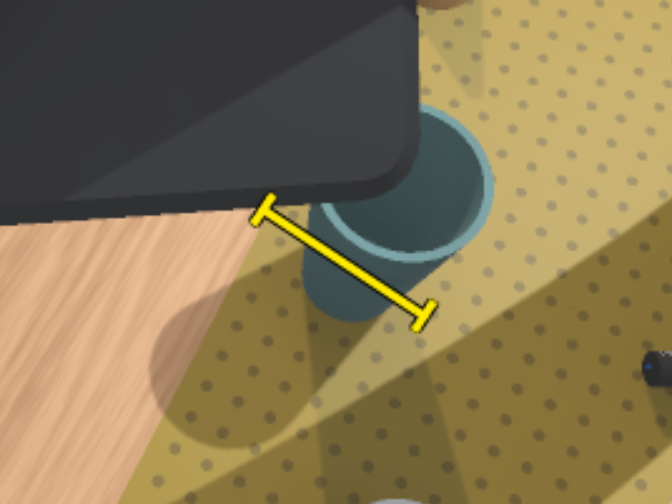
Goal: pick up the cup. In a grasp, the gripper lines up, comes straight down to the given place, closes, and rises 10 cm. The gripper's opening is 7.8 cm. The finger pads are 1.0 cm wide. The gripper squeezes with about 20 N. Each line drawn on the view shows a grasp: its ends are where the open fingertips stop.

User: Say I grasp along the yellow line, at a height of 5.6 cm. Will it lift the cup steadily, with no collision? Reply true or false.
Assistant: true
